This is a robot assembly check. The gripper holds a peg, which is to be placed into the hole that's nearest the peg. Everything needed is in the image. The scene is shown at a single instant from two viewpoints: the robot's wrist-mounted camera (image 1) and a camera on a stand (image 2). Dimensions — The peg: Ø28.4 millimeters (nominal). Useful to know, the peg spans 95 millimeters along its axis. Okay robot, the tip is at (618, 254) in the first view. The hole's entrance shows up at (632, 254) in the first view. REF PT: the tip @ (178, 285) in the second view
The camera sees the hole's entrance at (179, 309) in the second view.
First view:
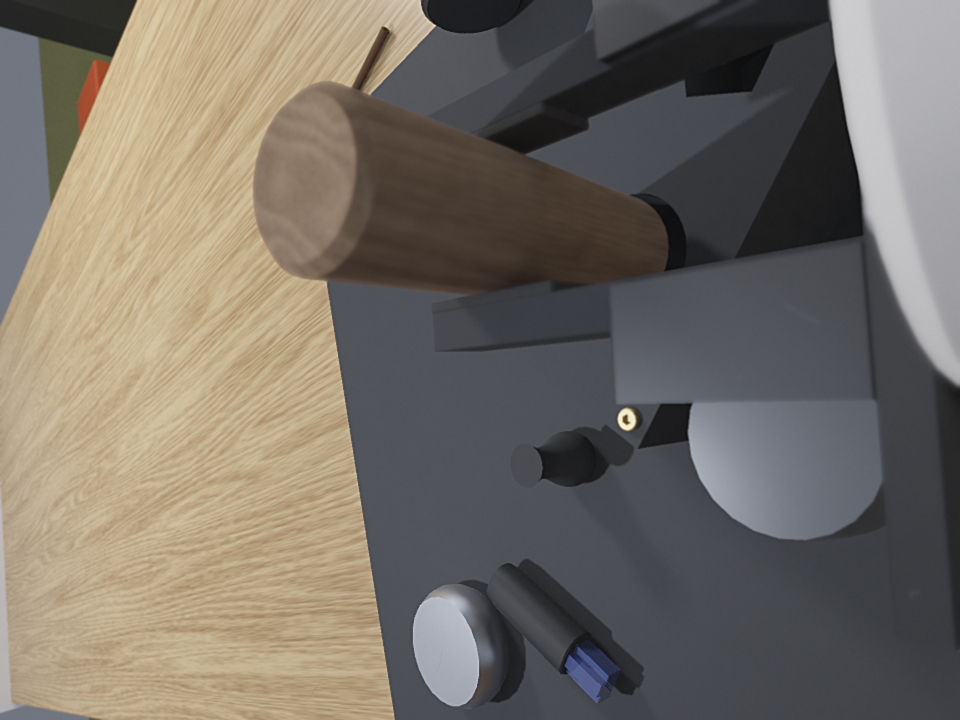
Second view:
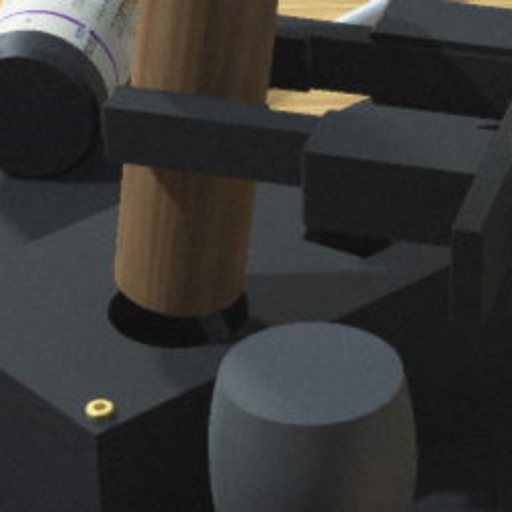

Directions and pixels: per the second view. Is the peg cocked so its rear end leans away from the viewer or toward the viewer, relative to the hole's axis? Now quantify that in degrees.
Toward, 3°
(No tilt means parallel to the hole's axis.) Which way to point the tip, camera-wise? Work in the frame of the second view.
Toward the camera.
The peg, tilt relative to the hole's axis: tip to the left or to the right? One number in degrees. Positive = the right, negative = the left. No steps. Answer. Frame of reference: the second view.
-7
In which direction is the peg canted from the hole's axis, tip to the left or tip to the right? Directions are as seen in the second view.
Left
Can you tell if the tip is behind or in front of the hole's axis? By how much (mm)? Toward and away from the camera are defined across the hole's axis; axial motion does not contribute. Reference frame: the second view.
In front, 0.8 mm
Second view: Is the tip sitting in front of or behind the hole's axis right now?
In front
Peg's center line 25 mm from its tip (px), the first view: (564, 241)
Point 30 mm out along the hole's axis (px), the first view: (555, 241)
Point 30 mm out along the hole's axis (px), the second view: (173, 190)
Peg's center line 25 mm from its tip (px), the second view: (188, 189)
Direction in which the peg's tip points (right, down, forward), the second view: [-0.14, 0.77, 0.62]
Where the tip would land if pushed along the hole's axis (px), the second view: (180, 311)
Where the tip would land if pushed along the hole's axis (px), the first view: (633, 256)
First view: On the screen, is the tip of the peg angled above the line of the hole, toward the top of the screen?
No
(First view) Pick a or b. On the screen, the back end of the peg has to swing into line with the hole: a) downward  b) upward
a
